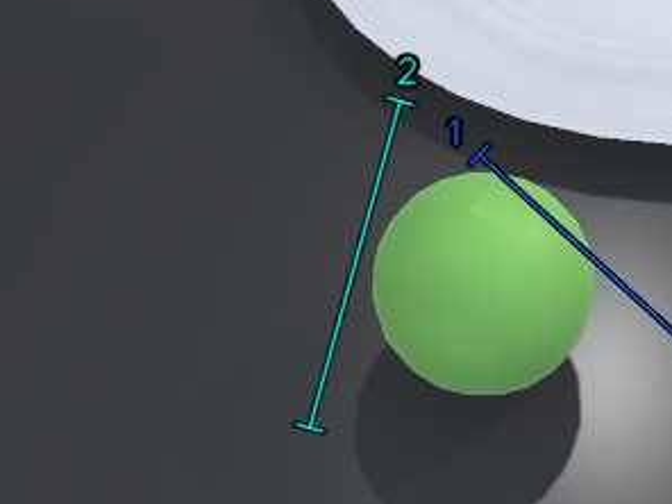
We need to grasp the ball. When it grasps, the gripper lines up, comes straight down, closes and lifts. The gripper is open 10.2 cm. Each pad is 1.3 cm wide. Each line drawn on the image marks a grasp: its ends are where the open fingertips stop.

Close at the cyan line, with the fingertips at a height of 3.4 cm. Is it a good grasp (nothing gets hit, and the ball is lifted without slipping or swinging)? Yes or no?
No
